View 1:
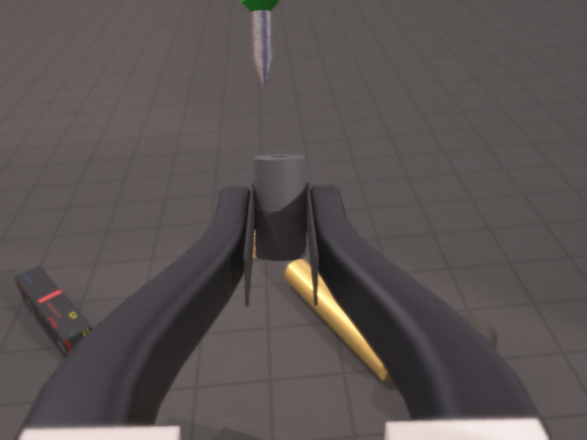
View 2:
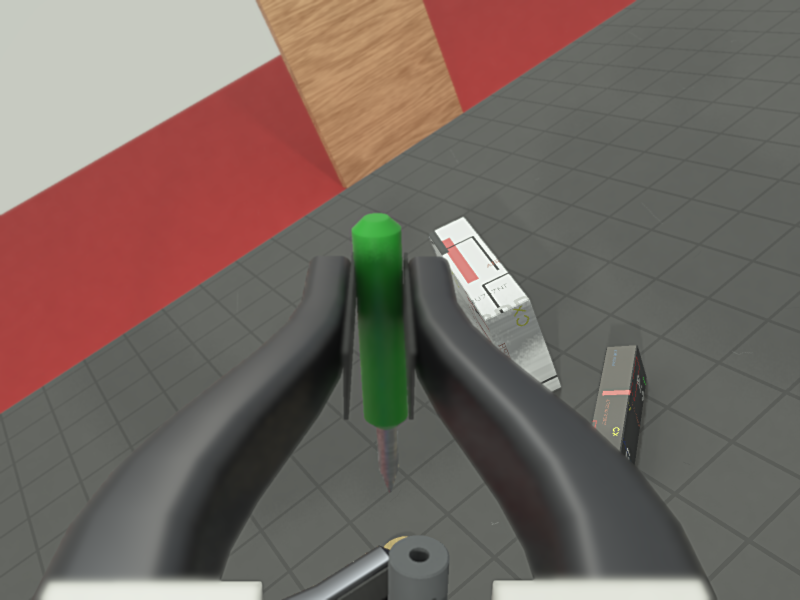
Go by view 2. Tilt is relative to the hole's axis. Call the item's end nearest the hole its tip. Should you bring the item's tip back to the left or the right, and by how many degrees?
The left, 3°
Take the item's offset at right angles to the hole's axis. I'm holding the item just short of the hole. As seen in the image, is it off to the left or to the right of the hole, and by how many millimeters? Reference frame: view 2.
To the left, 6.2 mm
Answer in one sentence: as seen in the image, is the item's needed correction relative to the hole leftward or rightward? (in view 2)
Its needed correction is rightward.
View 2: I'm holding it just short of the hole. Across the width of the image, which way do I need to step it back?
To the right.
